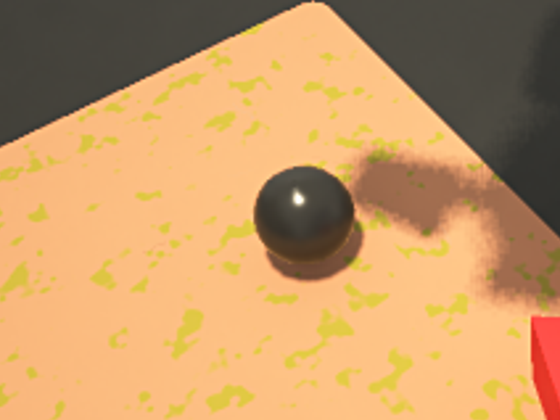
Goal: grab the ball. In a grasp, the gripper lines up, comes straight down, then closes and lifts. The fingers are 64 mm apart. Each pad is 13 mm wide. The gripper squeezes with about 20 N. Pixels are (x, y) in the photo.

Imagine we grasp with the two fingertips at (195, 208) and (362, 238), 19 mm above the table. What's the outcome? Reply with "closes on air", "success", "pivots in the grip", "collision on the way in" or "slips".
success
